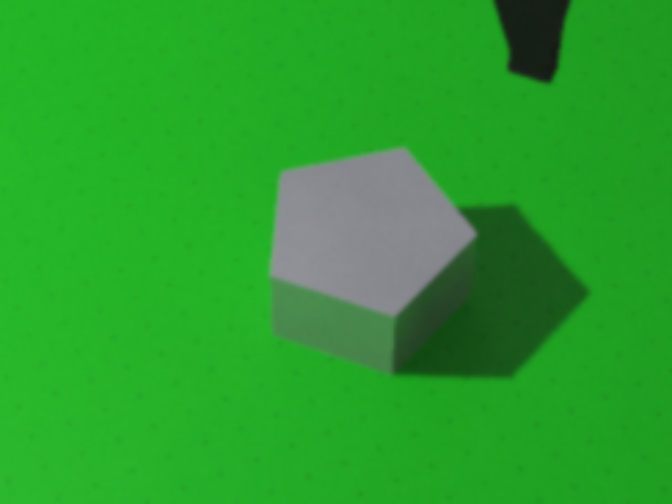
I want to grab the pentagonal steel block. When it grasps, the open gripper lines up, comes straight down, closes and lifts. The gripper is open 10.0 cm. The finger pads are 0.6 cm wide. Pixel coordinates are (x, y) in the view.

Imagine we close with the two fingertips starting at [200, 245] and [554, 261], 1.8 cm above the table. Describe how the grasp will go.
It's held firmly, and lifts cleanly.
